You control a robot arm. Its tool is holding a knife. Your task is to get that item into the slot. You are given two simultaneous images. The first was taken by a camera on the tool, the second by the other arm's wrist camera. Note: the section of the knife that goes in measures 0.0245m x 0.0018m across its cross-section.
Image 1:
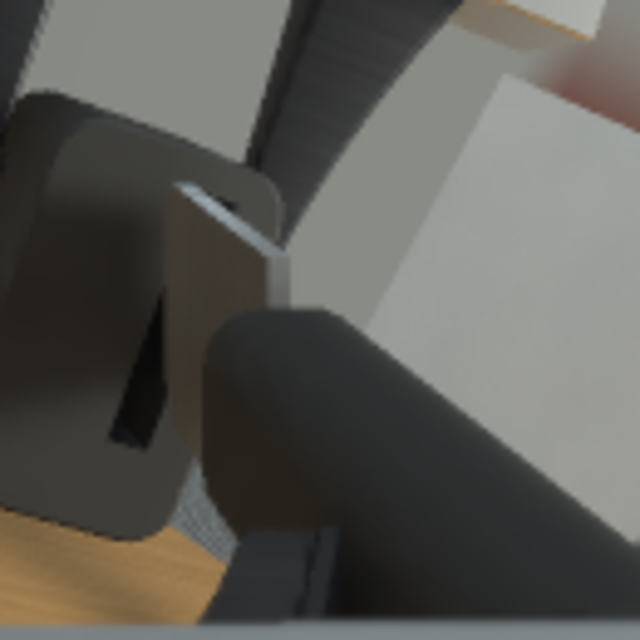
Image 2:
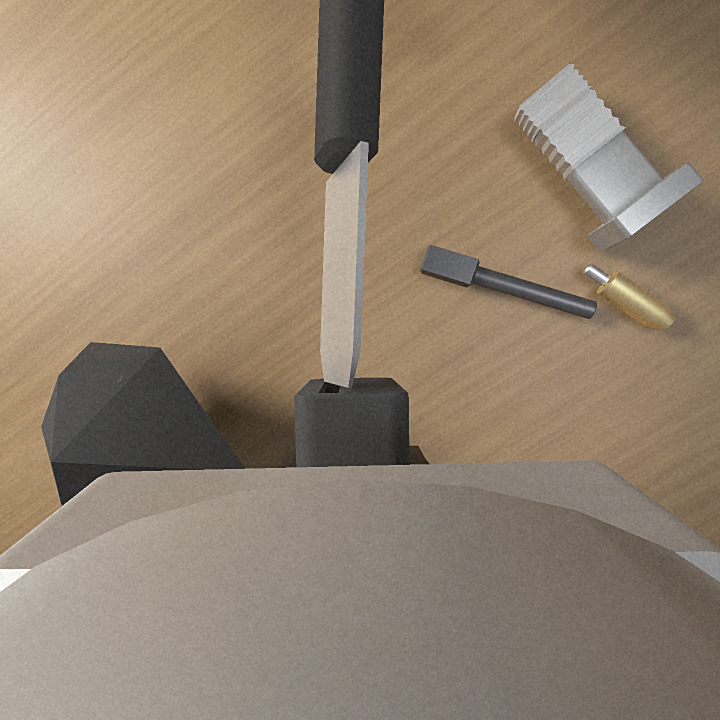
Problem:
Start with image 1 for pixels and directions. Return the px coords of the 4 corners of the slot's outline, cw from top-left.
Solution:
[198, 191], [239, 205], [147, 452], [106, 440]
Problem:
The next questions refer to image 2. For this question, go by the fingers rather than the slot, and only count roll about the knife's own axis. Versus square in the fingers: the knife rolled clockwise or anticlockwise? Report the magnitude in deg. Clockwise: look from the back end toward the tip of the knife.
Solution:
Clockwise, 2°
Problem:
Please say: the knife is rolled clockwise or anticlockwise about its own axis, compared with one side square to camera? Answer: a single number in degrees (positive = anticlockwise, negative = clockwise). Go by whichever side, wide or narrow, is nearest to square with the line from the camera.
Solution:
19
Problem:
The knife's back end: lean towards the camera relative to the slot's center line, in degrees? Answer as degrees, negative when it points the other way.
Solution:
-1
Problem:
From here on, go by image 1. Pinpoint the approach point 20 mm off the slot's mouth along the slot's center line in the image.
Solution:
[221, 361]
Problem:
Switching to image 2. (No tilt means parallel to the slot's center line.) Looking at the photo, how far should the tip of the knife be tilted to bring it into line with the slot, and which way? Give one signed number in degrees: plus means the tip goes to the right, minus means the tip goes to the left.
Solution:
4°
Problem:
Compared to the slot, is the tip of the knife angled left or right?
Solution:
Left.
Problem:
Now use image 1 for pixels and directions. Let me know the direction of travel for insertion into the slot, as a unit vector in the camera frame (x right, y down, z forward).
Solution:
[-0.36, -0.13, 0.93]
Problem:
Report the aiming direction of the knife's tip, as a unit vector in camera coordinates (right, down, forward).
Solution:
[-0.29, -0.13, 0.95]
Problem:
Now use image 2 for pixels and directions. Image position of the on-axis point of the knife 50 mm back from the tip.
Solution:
[344, 176]
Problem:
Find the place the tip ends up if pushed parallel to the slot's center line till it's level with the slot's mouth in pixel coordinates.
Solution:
[337, 387]
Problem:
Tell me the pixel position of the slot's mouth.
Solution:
[331, 386]
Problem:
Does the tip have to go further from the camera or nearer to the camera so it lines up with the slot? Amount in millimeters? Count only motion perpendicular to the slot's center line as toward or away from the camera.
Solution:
Further, 3 mm
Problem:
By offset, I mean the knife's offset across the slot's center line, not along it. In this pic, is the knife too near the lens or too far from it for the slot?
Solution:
Too near
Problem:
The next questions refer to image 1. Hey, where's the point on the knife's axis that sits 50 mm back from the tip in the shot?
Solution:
[271, 403]
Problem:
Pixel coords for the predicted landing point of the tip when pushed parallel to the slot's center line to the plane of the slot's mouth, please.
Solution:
[168, 291]
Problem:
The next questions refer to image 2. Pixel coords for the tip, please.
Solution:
[336, 384]
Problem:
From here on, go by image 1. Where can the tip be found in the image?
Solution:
[169, 293]
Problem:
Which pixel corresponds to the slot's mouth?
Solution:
[173, 322]
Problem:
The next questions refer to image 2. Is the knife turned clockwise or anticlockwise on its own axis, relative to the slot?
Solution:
Anticlockwise
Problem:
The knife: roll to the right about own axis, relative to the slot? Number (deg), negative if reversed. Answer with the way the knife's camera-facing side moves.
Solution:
21
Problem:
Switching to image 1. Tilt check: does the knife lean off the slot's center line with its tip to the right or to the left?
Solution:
Right
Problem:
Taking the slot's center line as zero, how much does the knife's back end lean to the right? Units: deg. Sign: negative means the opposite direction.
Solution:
-4
